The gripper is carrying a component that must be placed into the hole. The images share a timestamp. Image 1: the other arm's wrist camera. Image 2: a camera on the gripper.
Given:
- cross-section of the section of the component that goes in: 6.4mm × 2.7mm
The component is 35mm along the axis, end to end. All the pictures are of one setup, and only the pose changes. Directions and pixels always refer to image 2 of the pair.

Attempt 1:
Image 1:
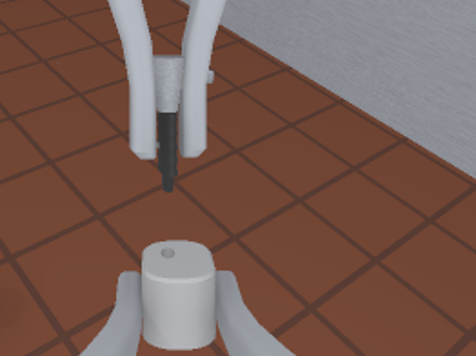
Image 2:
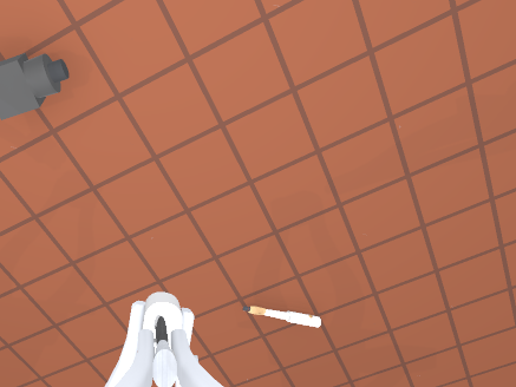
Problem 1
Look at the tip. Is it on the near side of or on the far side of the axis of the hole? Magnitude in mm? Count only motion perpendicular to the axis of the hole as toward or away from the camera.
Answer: near side, 3 mm
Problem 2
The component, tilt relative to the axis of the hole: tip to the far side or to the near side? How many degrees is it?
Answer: 0°
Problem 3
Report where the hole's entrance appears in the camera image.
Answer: (158, 322)

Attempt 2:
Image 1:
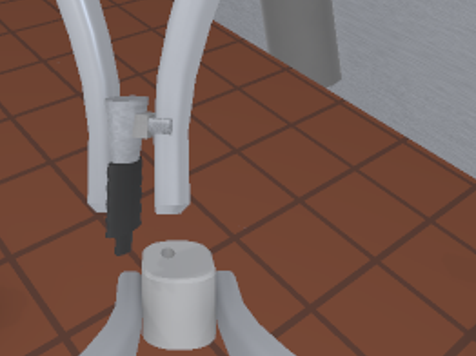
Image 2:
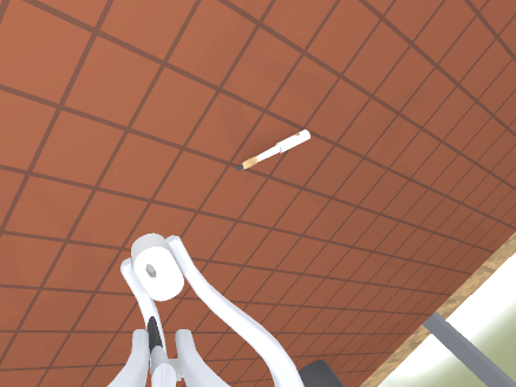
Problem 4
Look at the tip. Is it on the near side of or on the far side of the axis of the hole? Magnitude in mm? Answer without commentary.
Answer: far side, 21 mm
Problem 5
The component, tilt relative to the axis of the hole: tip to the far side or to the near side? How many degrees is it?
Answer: far side, 2°
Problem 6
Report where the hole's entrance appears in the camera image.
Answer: (151, 271)

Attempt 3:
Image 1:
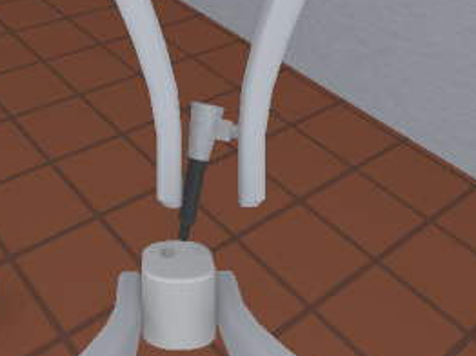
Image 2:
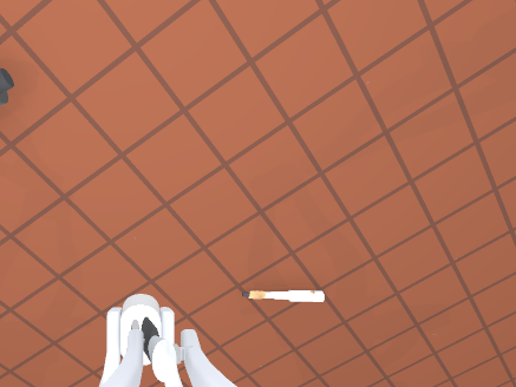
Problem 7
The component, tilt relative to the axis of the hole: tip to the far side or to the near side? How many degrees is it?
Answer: far side, 6°
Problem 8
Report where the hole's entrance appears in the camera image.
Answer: (135, 327)

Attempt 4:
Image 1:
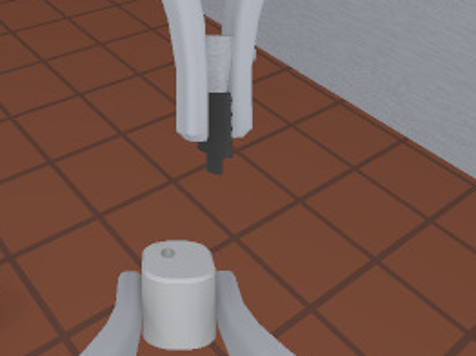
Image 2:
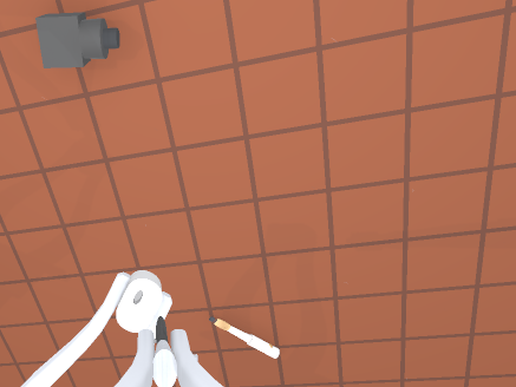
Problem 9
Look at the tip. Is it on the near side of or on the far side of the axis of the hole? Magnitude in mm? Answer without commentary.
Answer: far side, 7 mm
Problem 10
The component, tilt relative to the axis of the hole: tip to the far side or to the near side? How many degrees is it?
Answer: 0°
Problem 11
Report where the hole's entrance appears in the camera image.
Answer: (138, 297)
